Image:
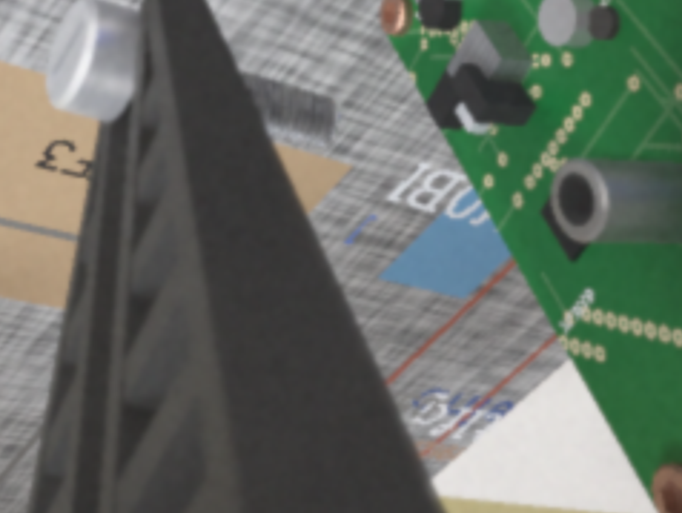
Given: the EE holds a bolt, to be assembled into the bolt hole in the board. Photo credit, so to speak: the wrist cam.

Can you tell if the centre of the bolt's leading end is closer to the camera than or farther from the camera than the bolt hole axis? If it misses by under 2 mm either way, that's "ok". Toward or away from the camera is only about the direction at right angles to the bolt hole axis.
closer
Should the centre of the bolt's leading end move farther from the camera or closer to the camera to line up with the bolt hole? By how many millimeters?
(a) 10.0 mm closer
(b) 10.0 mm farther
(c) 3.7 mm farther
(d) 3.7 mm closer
c
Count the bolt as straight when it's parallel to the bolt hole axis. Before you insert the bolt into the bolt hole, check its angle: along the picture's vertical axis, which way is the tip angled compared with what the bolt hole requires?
Down
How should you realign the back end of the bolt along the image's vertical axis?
Tilt it down
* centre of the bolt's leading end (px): (324,123)
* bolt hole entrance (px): (576,199)
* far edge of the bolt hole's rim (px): (558,198)
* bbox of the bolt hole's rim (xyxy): [558, 172, 594, 226]
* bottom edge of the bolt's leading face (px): (320,151)
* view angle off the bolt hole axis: 49°
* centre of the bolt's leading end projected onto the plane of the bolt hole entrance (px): (599,138)
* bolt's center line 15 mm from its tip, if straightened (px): (169,115)
